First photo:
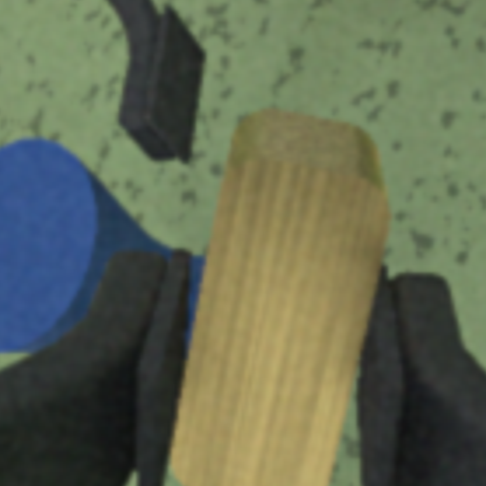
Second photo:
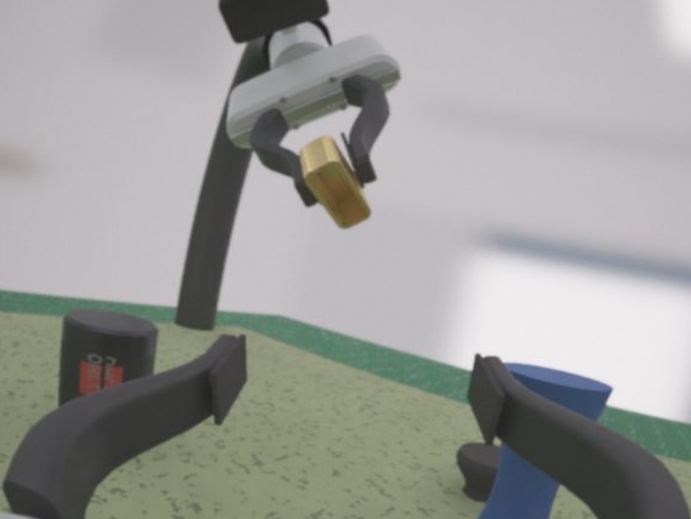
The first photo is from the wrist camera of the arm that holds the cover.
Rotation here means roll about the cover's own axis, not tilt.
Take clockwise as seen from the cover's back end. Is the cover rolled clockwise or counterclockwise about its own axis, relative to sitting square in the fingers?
Clockwise
